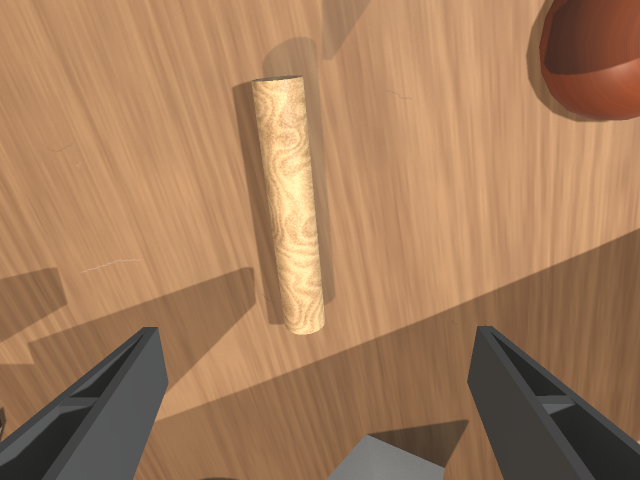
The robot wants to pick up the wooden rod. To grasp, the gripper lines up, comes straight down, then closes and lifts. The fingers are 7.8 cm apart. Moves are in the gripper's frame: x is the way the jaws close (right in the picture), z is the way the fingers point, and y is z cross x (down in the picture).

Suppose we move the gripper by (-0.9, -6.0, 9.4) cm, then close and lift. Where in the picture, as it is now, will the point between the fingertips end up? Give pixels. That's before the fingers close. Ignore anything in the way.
(293, 73)

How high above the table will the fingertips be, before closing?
0.9 cm

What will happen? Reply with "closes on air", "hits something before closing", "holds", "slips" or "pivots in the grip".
holds
